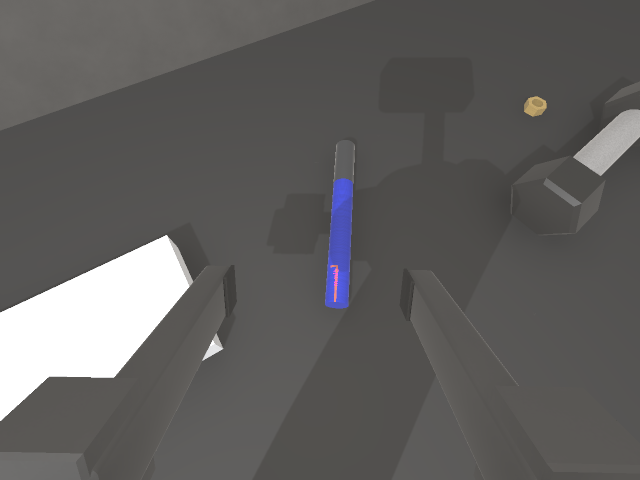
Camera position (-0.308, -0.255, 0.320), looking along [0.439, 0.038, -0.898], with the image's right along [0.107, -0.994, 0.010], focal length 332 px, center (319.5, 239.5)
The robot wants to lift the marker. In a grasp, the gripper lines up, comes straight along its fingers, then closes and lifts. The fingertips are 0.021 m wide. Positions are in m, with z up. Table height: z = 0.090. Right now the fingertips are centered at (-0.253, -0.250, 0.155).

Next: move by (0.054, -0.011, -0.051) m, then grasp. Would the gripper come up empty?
No
